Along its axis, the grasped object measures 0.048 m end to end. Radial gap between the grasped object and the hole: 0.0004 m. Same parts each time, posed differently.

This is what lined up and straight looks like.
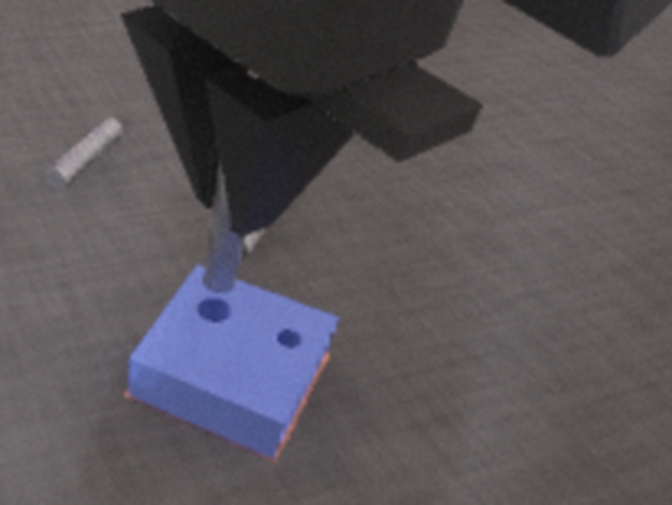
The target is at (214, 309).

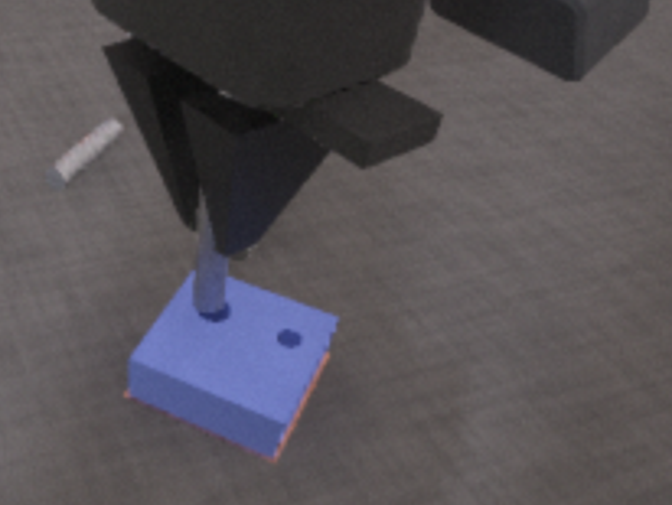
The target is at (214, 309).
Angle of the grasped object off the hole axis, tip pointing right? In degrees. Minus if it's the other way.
2.4
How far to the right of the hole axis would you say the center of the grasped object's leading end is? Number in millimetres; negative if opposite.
-2.3

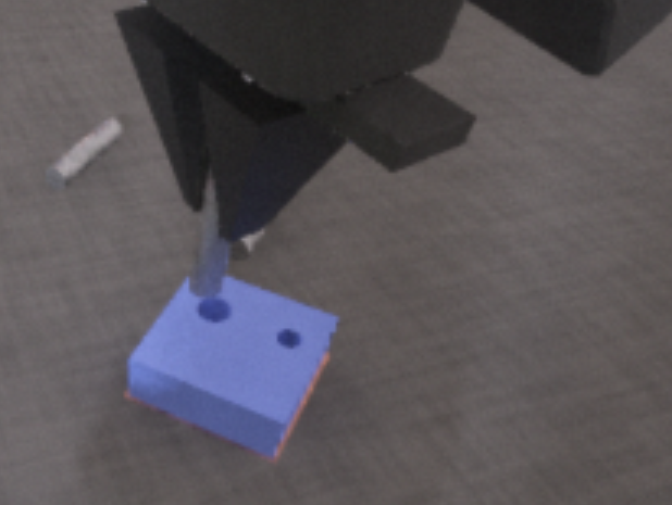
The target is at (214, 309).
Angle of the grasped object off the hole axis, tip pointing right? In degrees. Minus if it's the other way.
-2.3
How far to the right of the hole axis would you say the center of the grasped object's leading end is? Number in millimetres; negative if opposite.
-3.8

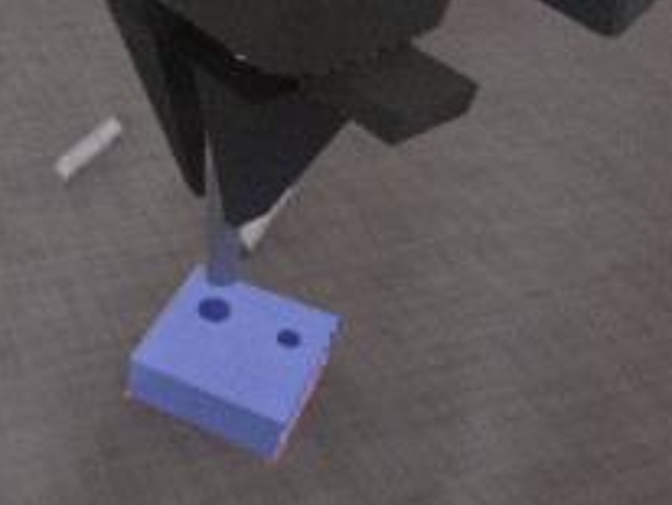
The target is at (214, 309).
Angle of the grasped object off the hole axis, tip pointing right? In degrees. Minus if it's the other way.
5.7
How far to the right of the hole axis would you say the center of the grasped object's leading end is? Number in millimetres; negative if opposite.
0.4

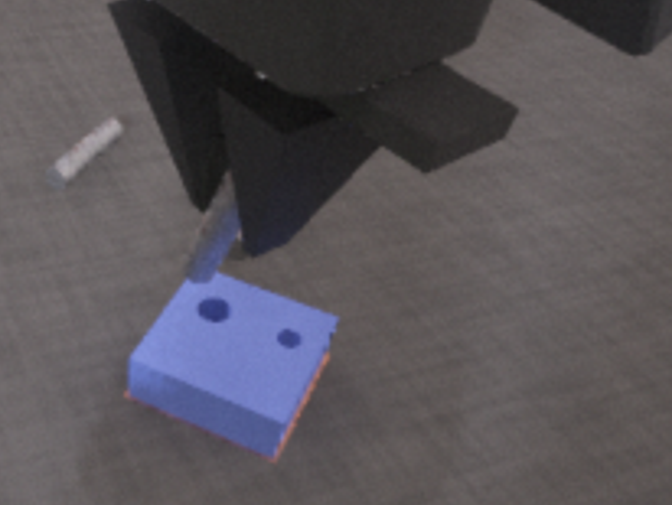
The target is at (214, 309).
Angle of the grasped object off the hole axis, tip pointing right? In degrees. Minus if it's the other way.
-12.6
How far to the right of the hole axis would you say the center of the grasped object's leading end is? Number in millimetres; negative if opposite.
-6.5

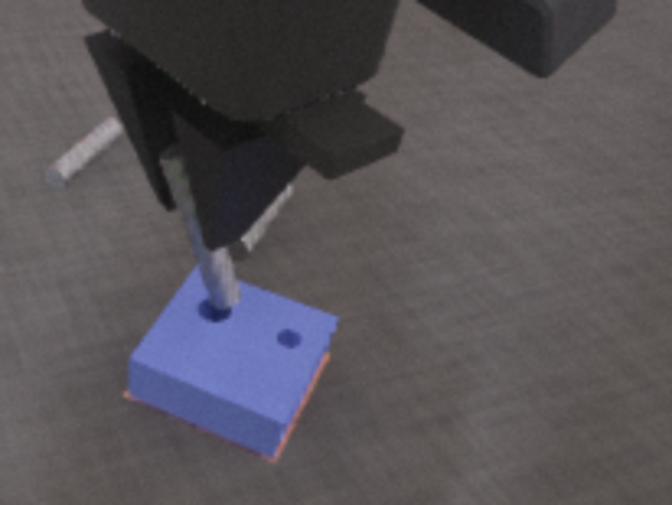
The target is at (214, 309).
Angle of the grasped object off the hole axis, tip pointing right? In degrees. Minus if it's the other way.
23.9
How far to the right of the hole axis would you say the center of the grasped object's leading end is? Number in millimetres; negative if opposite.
3.0

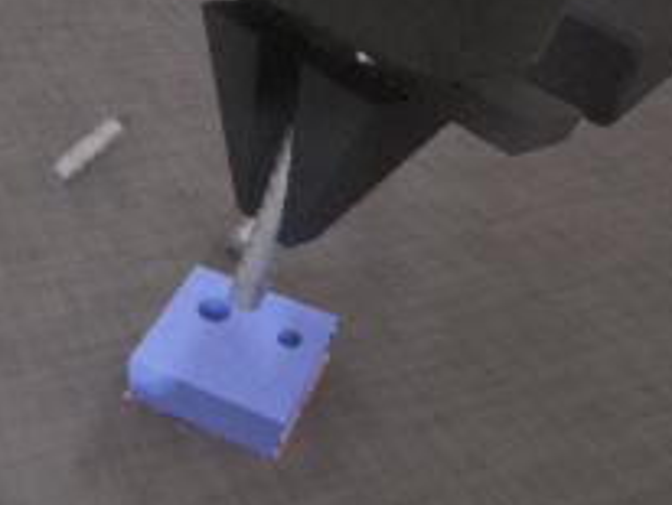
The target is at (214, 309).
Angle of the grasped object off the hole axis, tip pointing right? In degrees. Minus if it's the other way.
-7.7
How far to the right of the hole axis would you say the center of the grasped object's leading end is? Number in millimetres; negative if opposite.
7.9

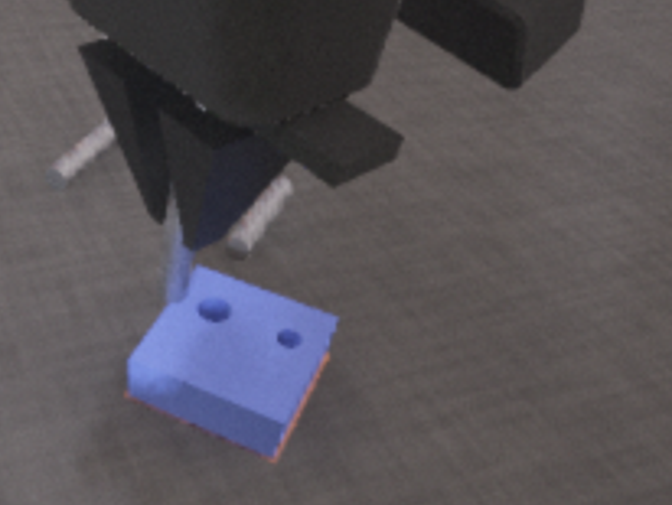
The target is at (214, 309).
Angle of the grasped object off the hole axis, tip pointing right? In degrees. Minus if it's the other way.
-2.6
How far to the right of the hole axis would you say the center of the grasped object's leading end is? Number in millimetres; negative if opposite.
-13.6
